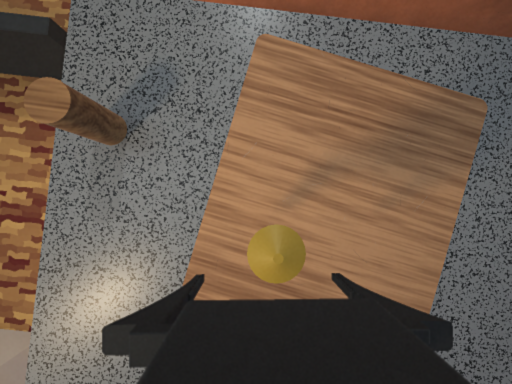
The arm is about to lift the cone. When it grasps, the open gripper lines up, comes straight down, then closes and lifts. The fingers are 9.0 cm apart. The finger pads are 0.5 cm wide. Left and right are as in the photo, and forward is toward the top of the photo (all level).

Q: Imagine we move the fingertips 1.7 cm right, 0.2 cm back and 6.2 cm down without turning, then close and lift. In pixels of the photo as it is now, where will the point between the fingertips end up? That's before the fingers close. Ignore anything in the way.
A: (280, 254)

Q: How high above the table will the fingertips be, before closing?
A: 1.2 cm

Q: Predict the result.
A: It slips out of the fingers as they lift.

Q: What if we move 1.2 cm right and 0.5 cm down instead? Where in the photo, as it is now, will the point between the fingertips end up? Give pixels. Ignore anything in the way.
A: (283, 274)

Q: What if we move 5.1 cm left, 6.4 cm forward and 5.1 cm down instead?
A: (210, 188)
